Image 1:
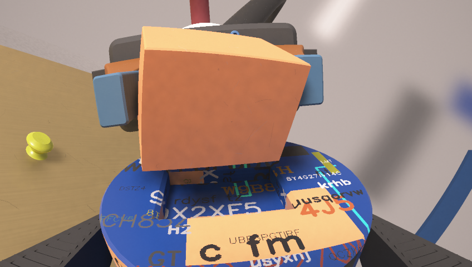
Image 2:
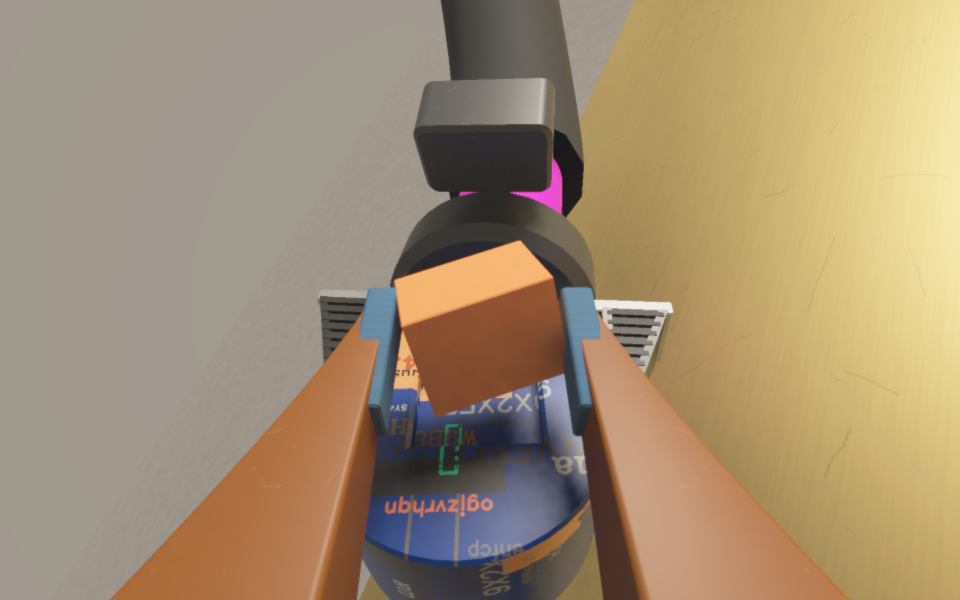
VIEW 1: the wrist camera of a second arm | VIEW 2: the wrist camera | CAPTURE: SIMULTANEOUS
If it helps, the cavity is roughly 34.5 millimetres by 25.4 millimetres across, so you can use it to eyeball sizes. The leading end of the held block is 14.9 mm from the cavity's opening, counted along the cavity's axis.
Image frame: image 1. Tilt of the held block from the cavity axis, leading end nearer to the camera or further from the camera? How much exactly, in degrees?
12° further
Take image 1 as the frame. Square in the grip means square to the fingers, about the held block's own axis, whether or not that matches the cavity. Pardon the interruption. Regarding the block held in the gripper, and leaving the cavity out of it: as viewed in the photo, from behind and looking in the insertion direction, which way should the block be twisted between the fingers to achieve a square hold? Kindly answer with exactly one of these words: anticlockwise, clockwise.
clockwise
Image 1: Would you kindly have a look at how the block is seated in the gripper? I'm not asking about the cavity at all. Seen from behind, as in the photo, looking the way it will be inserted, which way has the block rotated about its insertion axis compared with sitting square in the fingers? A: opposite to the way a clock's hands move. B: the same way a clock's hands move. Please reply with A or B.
A
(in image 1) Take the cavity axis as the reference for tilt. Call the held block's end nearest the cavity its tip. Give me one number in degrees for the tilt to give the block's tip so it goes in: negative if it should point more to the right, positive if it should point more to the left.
-10°
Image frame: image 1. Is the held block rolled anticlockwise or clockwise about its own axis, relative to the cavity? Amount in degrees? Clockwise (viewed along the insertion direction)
15° anticlockwise
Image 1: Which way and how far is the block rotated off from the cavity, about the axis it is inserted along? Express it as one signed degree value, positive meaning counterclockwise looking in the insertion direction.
+15°
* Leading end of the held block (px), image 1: (203, 137)
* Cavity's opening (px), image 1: (223, 186)
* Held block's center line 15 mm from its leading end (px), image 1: (211, 84)
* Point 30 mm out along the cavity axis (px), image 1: (220, 79)
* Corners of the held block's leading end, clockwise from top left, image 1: (137, 116), (242, 115), (278, 161), (142, 172)
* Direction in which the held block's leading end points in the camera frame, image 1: [-0.20, 0.84, 0.50]
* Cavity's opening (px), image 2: (476, 401)
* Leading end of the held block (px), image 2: (491, 366)
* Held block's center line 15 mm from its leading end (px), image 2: (477, 317)
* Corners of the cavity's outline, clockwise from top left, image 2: (418, 368), (535, 363), (544, 440), (409, 444)
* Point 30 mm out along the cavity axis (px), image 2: (467, 324)
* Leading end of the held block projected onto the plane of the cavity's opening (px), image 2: (494, 402)
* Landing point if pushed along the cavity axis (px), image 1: (206, 186)
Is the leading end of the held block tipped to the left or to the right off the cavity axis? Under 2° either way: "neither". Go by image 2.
Right
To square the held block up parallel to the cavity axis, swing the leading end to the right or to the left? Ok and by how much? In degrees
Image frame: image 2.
9° left
